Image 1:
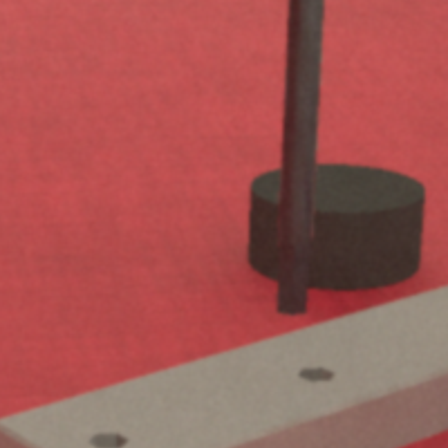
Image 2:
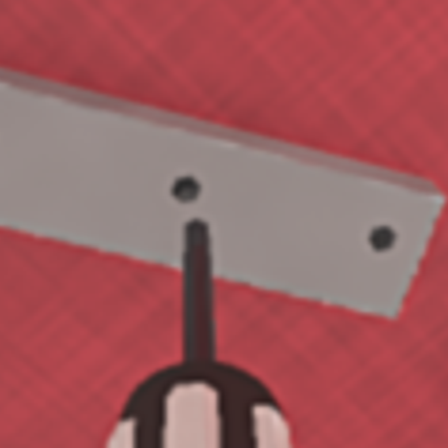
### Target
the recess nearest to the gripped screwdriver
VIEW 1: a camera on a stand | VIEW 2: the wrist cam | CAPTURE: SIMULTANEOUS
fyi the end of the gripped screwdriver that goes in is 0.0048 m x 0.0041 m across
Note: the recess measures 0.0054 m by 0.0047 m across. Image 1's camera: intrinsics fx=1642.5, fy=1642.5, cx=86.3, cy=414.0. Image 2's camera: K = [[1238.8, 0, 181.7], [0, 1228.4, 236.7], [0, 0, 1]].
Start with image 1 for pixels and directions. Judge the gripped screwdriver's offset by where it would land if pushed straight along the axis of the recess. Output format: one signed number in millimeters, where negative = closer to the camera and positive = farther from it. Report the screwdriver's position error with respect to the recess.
1.2
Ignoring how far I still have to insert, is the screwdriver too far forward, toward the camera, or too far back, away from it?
It's too far back.
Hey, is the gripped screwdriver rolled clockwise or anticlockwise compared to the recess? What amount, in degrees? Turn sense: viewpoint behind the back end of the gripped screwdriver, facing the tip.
Unclear from this view: probably between 9° clockwise and 21° anticlockwise. A closer look or another angle would help.
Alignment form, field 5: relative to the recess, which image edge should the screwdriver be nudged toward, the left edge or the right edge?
Right edge
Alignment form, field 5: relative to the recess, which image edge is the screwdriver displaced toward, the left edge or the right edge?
Left edge
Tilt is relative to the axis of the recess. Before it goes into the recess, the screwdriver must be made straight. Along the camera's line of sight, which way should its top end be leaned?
Toward the camera
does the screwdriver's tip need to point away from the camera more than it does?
yes
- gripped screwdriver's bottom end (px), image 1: (291, 312)
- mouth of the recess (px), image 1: (316, 374)
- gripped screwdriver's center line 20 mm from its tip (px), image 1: (298, 166)
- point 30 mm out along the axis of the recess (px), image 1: (327, 163)
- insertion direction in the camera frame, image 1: [0.01, 0.91, 0.41]
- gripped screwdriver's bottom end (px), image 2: (196, 230)
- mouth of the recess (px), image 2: (186, 189)
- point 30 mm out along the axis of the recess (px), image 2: (207, 261)
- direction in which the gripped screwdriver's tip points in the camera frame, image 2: [0.00, -0.44, 0.90]
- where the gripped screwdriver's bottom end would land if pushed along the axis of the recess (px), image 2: (190, 210)
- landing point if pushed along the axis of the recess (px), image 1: (288, 370)
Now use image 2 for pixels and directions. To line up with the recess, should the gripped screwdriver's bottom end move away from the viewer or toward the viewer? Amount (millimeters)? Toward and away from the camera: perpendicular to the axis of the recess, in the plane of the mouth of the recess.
toward, 4.0 mm
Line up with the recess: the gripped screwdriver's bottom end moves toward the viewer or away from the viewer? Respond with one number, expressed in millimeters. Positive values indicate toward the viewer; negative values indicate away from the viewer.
4.0
